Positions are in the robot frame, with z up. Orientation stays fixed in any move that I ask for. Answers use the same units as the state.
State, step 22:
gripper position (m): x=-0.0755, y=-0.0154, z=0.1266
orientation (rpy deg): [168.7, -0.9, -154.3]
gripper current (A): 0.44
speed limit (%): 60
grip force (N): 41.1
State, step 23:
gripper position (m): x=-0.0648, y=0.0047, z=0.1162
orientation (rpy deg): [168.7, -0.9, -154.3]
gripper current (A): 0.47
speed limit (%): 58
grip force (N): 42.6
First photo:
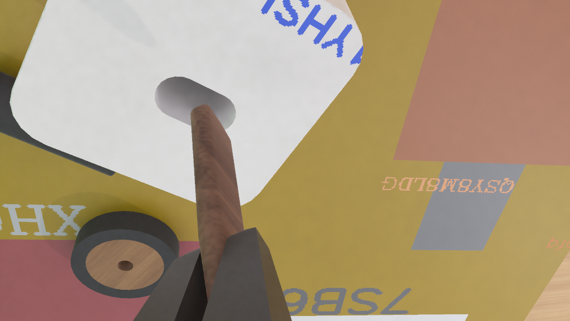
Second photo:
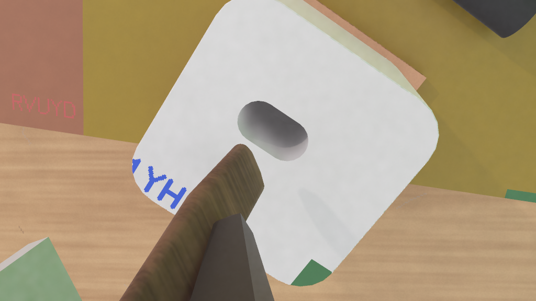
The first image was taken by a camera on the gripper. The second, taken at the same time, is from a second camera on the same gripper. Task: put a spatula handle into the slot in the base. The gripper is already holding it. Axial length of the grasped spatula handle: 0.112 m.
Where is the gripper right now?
x=-0.0648, y=0.0047, z=0.1162
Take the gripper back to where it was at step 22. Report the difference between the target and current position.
x=-0.0107, y=-0.0201, z=0.0104
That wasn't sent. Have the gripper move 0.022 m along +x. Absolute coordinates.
x=-0.0428, y=0.0047, z=0.1162
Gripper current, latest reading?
0.47 A
